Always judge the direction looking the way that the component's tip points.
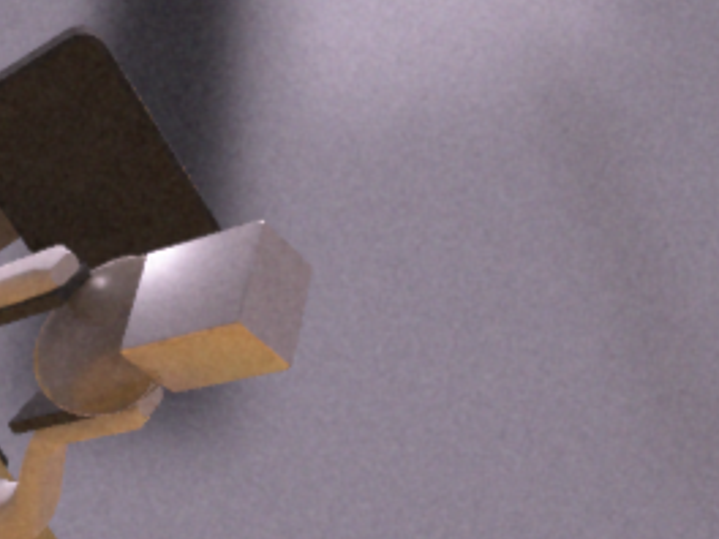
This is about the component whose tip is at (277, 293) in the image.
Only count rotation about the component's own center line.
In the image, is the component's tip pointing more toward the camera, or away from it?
toward
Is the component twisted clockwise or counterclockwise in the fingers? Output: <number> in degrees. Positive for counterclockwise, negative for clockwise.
-24
